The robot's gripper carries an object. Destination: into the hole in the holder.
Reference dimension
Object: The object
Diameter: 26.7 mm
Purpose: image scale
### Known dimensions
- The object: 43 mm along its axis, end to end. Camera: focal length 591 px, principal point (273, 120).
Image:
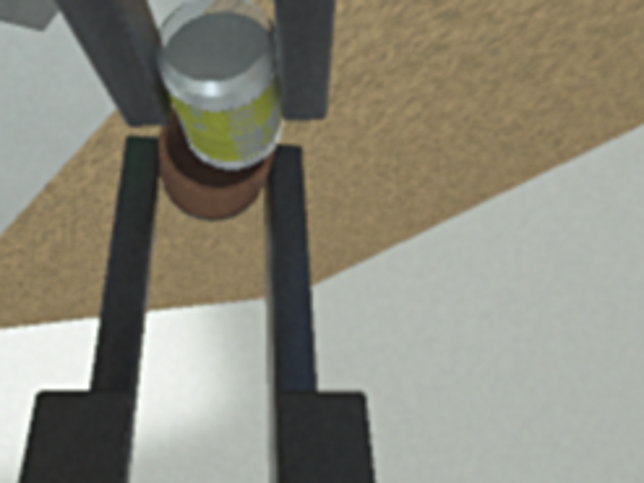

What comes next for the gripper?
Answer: Swing the object's back end 11° right and 3° away from the camera, pivoting on its leading end. Move the object 4 mm left. Then slide it straight in.

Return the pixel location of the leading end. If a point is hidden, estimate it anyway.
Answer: (234, 126)

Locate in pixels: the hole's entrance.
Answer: (217, 139)

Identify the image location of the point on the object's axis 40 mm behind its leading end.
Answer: (216, 43)

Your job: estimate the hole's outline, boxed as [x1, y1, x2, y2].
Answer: [165, 95, 268, 187]

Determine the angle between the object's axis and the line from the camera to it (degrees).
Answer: 28°

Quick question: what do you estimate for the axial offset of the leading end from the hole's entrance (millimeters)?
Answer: 8 mm

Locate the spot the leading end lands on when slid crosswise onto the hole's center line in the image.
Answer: (219, 127)
